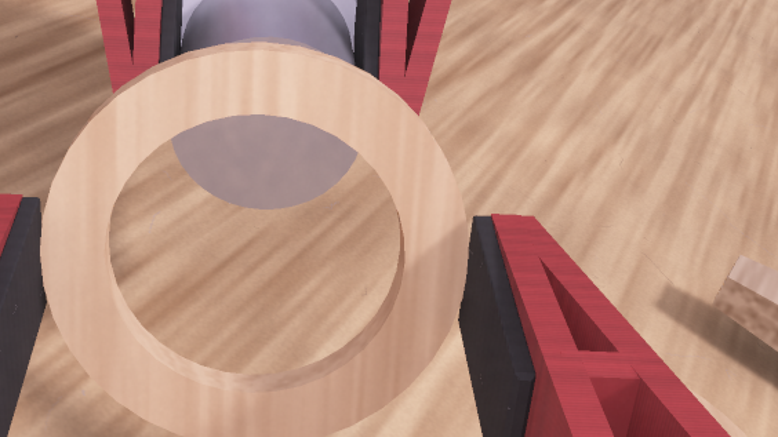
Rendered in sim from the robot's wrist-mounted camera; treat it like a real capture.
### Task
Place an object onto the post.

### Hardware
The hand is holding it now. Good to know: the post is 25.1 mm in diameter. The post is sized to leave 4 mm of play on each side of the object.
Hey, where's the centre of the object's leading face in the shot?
(254, 243)
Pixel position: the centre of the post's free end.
(266, 126)
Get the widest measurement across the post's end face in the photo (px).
195 px
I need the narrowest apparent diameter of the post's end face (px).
171 px
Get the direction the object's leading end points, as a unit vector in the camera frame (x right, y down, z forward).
[0.00, -0.25, 0.97]
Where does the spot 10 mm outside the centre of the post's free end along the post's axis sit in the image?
(266, 165)
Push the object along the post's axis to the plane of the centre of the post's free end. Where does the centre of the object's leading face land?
(255, 156)
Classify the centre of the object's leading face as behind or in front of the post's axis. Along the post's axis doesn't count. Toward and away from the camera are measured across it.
behind
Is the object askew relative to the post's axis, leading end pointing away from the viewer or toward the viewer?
away
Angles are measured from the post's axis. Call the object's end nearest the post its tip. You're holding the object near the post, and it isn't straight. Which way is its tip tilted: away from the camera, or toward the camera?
away
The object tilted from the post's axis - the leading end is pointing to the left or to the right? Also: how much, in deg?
left, 1°
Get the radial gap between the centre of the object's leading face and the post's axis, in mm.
5 mm
